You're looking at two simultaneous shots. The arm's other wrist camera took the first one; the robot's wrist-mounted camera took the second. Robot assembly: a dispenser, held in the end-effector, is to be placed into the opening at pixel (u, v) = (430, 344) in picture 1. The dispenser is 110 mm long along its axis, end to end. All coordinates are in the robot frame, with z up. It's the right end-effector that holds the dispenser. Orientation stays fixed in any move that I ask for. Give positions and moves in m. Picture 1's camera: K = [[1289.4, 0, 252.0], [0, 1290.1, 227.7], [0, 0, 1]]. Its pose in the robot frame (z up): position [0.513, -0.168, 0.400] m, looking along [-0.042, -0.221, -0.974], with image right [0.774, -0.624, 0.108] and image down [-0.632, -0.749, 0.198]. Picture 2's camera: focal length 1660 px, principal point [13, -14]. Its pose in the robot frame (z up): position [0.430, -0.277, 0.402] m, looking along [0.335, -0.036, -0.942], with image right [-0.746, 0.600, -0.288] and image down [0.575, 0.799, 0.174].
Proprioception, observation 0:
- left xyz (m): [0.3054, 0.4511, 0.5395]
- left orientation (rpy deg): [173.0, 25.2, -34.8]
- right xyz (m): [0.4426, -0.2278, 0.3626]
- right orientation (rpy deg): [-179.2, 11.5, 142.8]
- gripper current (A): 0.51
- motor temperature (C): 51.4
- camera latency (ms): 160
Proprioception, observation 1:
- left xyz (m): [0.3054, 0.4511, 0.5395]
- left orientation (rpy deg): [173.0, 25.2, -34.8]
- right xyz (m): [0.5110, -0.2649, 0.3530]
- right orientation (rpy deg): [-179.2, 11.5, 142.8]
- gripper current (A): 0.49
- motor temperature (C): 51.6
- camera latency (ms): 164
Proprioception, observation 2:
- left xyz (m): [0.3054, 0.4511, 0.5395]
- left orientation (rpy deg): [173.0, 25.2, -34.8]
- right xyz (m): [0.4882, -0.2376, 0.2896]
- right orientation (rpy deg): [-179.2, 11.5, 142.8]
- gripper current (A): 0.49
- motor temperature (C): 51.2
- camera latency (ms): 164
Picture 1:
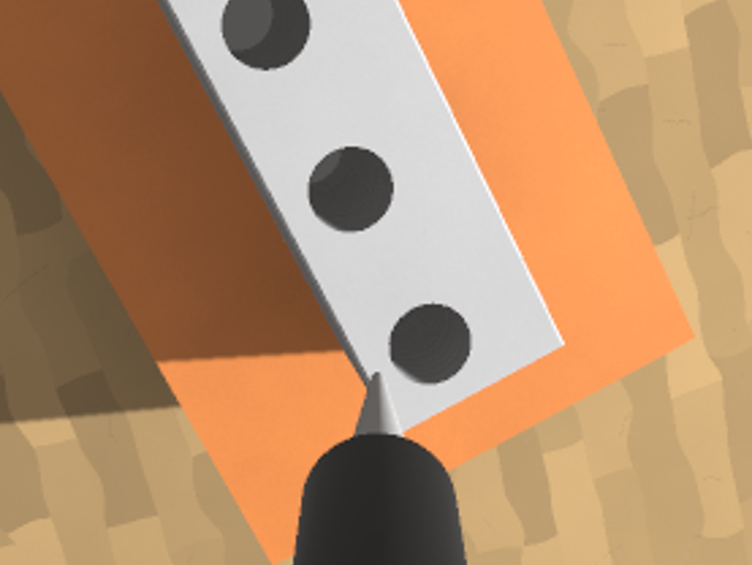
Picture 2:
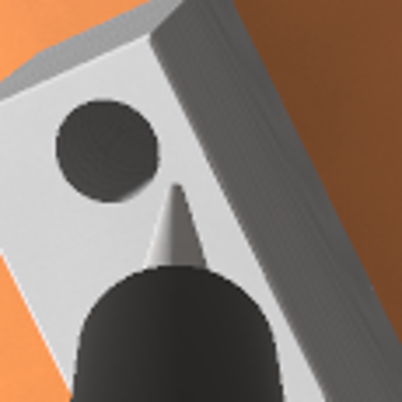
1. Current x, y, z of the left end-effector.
[0.3054, 0.4511, 0.5395]

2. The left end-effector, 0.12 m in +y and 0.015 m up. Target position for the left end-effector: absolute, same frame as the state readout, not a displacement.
[0.3054, 0.5711, 0.5545]

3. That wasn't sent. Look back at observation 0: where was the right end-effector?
[0.4426, -0.2278, 0.3626]
